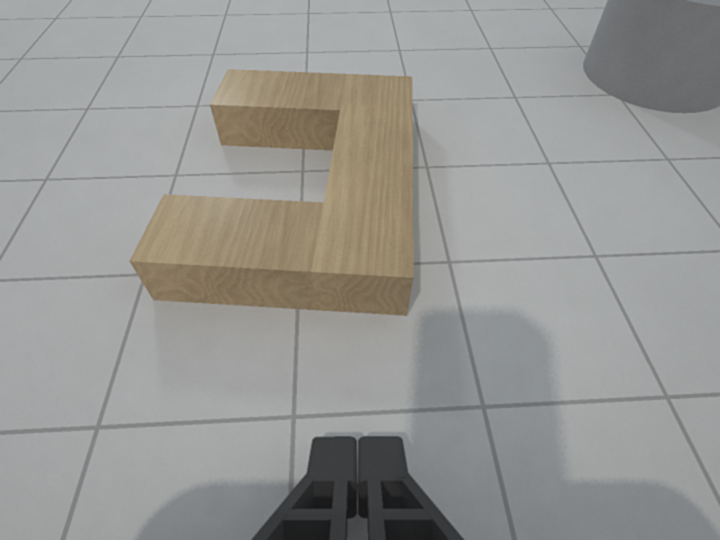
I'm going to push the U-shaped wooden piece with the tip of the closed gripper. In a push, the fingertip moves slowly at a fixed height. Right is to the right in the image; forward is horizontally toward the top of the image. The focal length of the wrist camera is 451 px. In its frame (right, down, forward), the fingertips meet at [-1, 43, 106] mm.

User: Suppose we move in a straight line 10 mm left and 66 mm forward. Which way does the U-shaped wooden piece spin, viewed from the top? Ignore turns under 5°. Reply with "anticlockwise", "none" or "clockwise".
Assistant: none
